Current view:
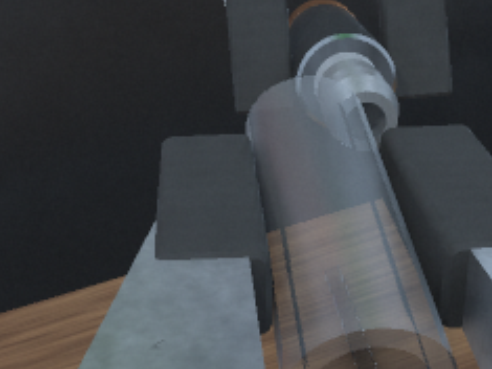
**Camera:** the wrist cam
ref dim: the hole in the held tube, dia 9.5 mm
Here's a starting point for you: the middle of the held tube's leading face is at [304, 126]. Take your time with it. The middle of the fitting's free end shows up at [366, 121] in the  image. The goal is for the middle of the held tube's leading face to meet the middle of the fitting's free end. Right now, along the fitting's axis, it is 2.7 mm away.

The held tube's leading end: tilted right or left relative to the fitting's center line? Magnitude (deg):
Left, 6°

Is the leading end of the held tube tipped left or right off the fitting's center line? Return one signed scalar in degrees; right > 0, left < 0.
-6

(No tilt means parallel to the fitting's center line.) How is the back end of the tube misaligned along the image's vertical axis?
Tilted down

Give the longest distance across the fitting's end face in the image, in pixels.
62 px

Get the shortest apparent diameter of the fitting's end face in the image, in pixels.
59 px

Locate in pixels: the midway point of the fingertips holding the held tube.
[315, 164]

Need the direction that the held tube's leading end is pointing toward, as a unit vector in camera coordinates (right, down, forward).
[-0.03, -0.56, 0.83]

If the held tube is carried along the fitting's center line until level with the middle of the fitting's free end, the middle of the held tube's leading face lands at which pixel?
[303, 120]

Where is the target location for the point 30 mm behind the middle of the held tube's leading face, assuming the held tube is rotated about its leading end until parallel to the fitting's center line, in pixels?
[325, 220]
